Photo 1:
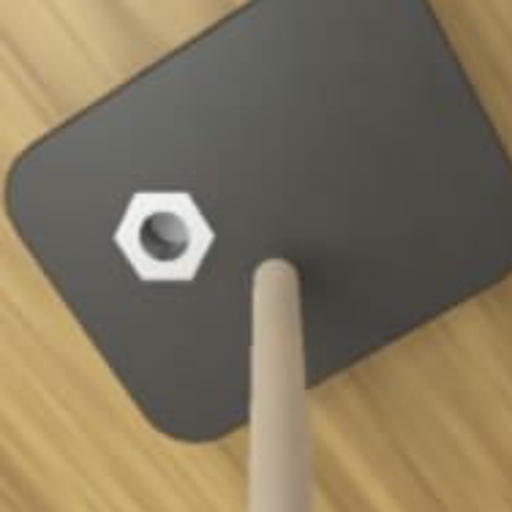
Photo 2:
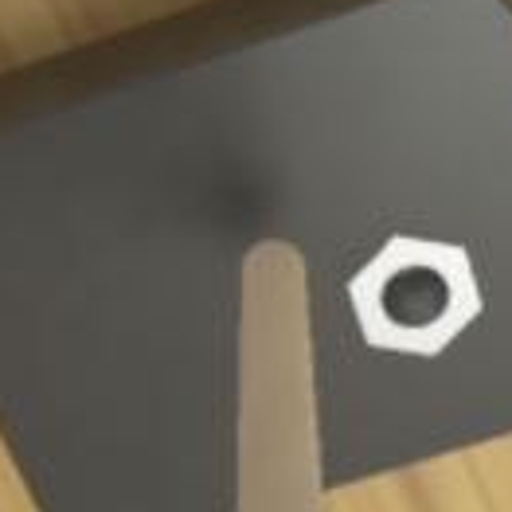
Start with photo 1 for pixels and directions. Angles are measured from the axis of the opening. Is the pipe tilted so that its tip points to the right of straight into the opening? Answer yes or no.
no
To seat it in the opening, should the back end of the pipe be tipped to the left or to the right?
left
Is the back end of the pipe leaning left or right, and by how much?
Right, 3°
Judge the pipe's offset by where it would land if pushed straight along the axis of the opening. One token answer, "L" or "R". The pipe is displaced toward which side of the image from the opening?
R
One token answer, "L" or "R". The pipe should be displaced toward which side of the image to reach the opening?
L
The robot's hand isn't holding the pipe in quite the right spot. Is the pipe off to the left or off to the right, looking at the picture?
It's off to the right.
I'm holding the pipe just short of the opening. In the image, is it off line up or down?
down
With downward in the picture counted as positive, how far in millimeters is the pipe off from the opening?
+5.2 mm
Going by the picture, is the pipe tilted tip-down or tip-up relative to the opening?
tip-up
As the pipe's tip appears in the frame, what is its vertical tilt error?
Tip tilted up
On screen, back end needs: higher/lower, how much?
Higher, 5°
